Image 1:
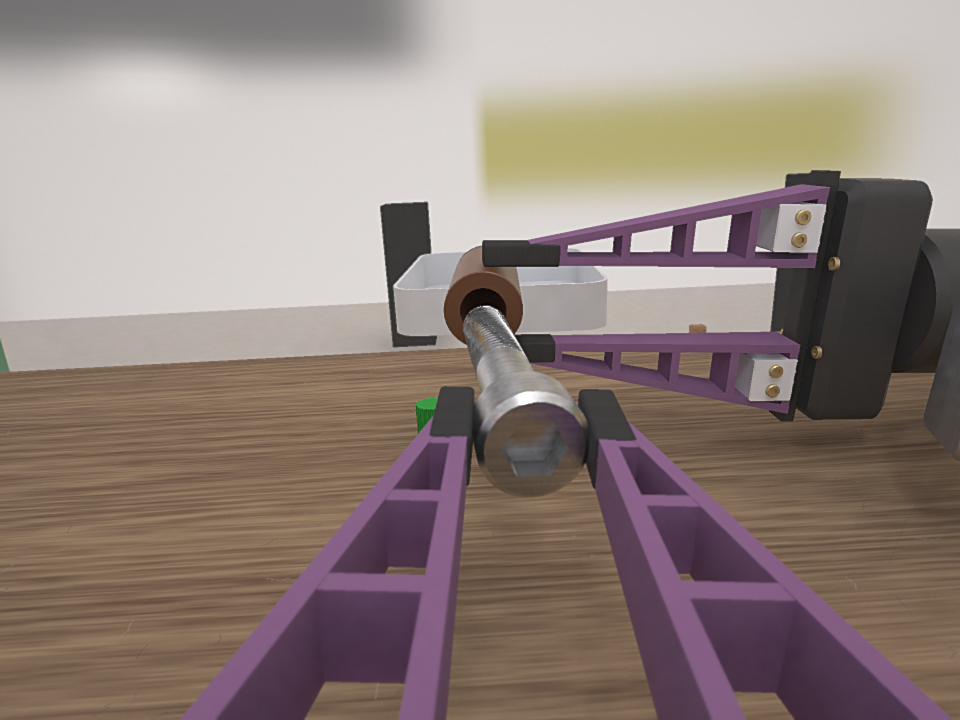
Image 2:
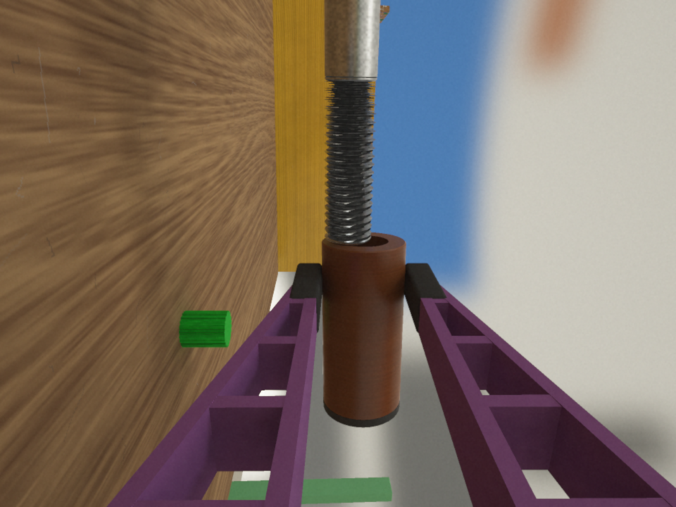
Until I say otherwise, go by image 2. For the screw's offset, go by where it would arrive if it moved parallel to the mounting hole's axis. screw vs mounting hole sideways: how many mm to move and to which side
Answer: 5 mm, right
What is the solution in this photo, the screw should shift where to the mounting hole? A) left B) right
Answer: B
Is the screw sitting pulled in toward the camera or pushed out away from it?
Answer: Pulled in toward the camera, 1 mm.
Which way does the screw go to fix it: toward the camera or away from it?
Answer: Away from the camera, 1 mm.
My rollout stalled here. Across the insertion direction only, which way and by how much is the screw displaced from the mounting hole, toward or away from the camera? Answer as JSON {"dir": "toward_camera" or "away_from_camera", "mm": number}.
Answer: {"dir": "toward_camera", "mm": 1}
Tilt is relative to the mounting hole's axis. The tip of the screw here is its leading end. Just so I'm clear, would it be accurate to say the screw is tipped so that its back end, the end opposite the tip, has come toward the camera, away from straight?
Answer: Yes
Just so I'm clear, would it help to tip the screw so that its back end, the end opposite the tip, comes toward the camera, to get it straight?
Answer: No
